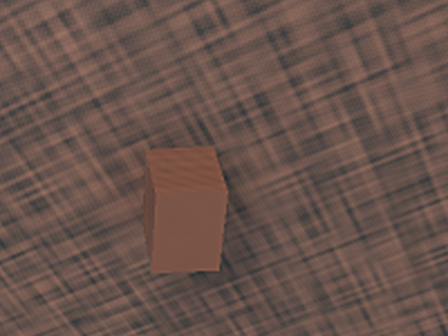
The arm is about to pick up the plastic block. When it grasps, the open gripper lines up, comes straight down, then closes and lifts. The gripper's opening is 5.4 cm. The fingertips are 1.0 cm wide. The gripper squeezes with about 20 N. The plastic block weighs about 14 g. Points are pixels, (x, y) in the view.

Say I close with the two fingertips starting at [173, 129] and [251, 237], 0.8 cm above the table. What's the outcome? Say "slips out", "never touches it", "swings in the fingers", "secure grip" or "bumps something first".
slips out
